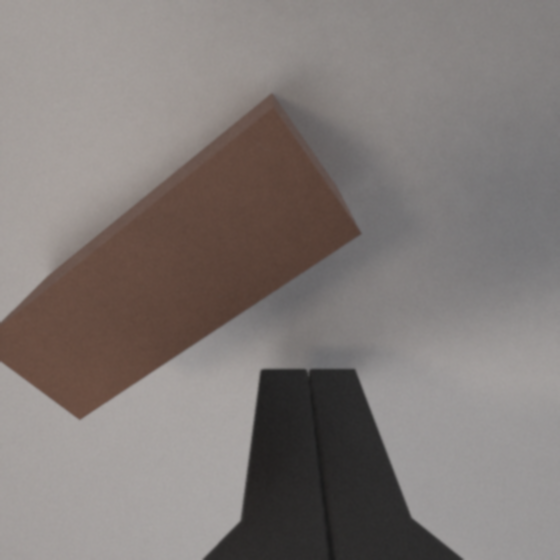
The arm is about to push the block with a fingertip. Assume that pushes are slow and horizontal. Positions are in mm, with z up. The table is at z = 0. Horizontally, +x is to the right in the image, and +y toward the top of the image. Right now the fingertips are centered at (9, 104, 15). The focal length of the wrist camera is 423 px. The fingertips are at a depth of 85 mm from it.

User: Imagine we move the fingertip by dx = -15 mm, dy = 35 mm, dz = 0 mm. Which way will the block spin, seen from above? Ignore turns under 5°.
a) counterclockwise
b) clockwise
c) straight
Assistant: a
